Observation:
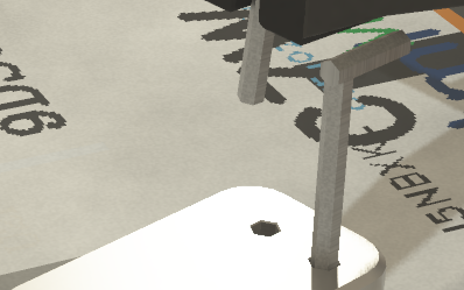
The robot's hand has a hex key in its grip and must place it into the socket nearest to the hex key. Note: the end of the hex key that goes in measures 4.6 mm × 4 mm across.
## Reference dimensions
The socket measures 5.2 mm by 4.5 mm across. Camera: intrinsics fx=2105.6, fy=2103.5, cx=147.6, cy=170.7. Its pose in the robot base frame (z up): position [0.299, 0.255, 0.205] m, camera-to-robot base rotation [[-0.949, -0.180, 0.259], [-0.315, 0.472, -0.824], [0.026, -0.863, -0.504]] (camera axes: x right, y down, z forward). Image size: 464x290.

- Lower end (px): [250, 99]
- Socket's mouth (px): [265, 228]
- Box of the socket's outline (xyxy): [251, 220, 279, 236]
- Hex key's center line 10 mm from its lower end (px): [258, 46]
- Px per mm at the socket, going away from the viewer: 3.1
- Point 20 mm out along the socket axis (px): [271, 125]
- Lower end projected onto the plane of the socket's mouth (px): [243, 221]
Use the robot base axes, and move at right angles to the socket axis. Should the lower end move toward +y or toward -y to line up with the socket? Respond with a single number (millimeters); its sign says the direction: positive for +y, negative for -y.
0.9
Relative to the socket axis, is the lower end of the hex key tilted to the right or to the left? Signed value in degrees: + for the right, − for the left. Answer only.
-5
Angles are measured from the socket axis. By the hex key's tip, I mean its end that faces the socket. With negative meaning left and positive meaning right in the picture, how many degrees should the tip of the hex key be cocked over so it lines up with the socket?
5°
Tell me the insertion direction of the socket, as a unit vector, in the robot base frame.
[0.00, 0.00, -1.00]
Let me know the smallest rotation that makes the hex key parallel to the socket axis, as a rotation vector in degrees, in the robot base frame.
[-1, 5, 0]
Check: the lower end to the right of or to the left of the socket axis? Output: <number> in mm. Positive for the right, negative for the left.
-3.9
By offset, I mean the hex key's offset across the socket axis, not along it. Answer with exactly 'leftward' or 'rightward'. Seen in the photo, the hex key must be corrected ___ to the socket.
rightward
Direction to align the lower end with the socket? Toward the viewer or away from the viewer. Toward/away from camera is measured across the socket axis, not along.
Toward
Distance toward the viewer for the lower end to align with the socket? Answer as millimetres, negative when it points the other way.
1.9
